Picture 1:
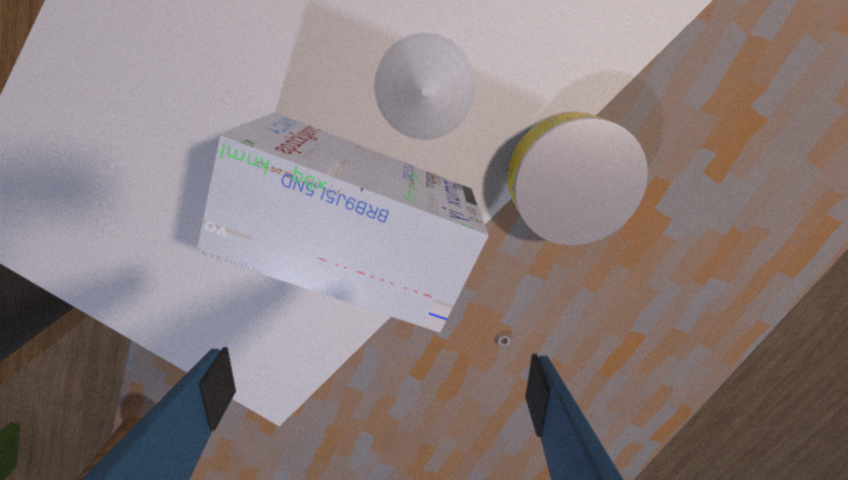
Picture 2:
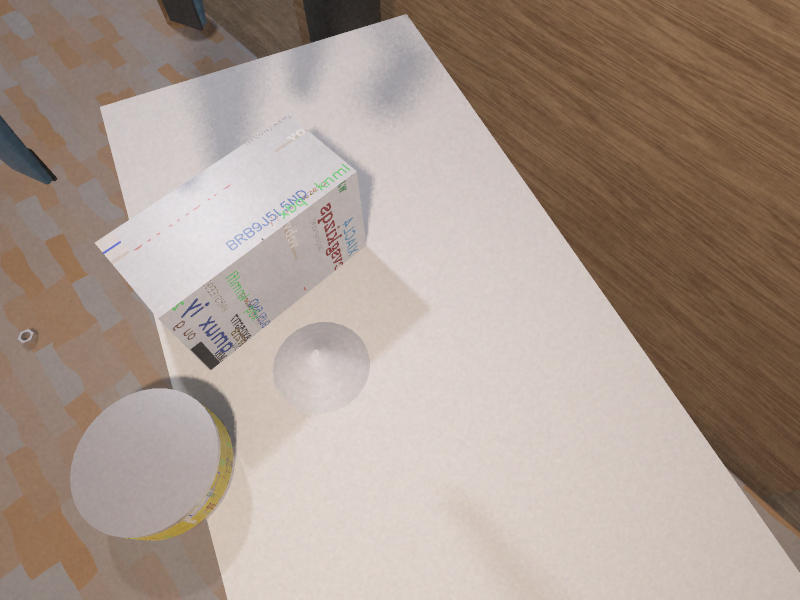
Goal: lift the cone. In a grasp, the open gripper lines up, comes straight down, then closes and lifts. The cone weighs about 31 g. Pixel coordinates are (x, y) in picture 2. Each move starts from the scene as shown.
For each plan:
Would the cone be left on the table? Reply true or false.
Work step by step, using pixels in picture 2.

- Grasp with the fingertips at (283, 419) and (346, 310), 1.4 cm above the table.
Way in: clear.
The fingers overlap it by 1.3 cm from their tips.
They meet a corner or a slope.
That's too steep for friction to hold.
Answer: true

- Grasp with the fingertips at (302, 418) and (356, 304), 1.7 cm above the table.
Way in: clear.
The fingers overlap it by 0.9 cm from their tips.
They meet a corner or a slope.
That's too steep for friction to hold.
Answer: true
